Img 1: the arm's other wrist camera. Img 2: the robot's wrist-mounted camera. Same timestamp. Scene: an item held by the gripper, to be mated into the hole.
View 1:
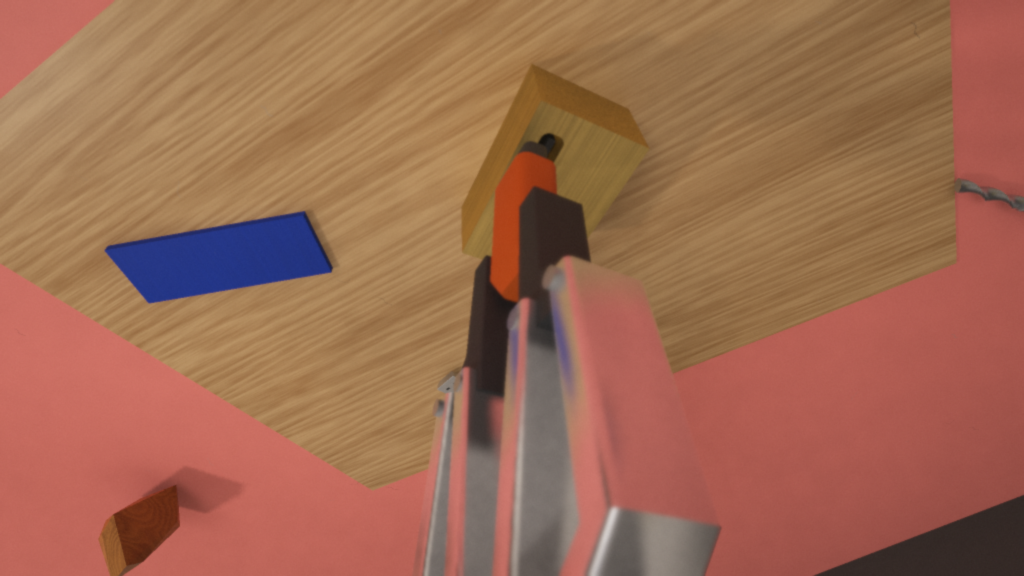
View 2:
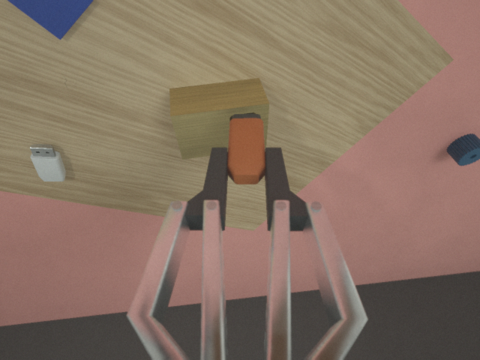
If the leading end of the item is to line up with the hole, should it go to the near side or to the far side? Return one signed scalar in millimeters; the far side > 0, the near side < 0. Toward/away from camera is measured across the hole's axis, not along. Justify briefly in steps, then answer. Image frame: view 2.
View 2: leading end at [246, 118], hole at [243, 118]
View 1: leading end at [524, 164], hole at [542, 158]
Let g be the gap along the axis, d the offset away from view 2's camera, and s the offset to the right in view 2
s ≈ 2.0 mm
In view 2 it looks 0.5 mm out along the axis: 0.65 g + 0.76 d - 0.01 s = 0.5
In view 1 it looks -5.6 mm across the axis (right is positive): 0.89 d + 0.45 s = -5.6
Solving: g = 9.3 mm, d = -7.3 mm
So: 7.3
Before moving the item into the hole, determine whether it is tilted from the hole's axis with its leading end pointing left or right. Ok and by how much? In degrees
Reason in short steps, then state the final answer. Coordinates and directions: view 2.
Leading end at [246, 118]
30 mm back along its center line: [246, 153]
If it were straight, that would be at [256, 153]
The difference has a component of 10.1 px left
At about 1.82 px/mm, that's 10.1 / 1.82 = 5.5 mm
Its back end leans asin(5.5 / 30) = 11° that way, so its leading end points right
So: 11 degrees right
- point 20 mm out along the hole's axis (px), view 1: [550, 192]
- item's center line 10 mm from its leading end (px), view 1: [524, 186]
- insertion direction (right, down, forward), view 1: [-0.07, -0.67, 0.74]
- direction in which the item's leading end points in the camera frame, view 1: [0.02, -0.79, 0.62]
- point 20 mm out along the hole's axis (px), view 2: [249, 139]
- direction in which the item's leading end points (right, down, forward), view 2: [0.02, -0.79, 0.62]
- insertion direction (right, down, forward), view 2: [-0.17, -0.77, 0.61]
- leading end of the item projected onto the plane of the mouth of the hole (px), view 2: [243, 109]
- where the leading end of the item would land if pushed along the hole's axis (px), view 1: [522, 149]
